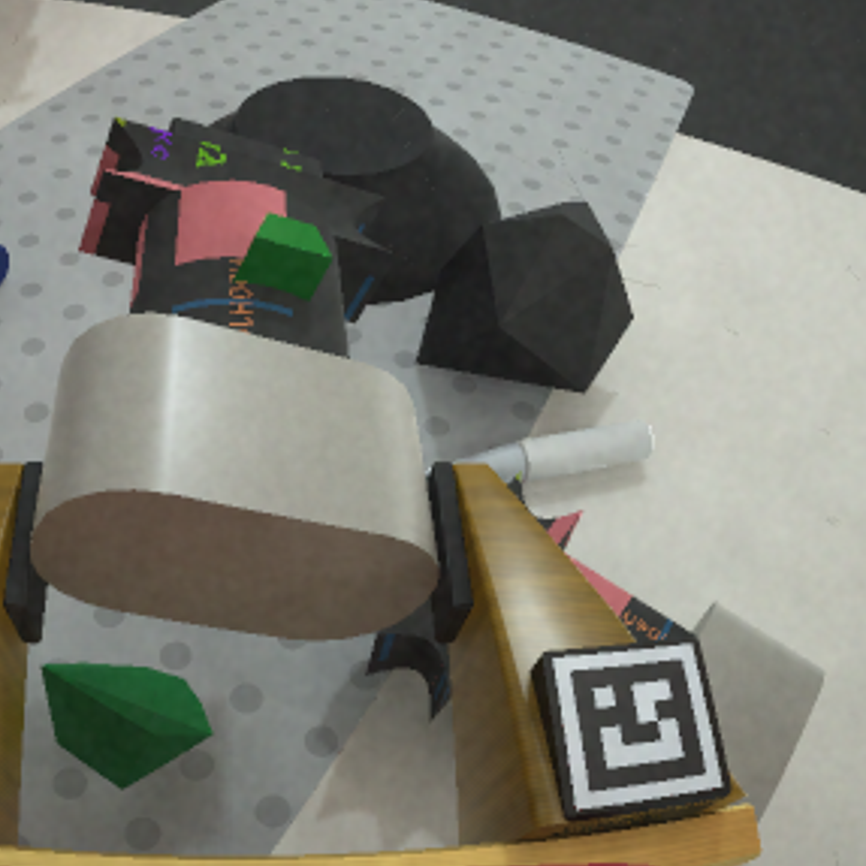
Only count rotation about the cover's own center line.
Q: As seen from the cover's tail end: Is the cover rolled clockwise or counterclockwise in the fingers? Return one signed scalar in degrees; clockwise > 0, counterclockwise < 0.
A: 19.7
